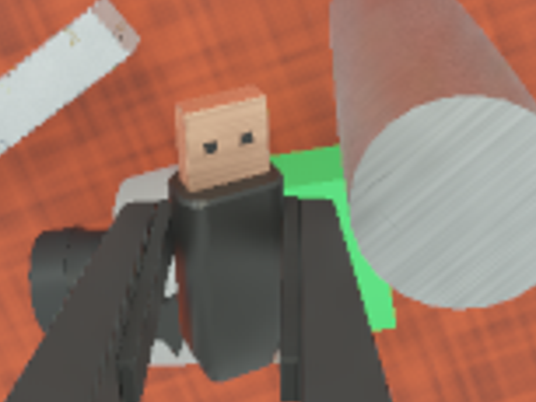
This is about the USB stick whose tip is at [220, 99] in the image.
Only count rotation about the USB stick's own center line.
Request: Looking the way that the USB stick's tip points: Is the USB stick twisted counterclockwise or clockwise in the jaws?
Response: Clockwise

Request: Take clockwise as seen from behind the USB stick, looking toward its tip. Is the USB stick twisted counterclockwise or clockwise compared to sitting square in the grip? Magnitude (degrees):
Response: 26° clockwise

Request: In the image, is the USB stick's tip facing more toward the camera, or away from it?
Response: Toward
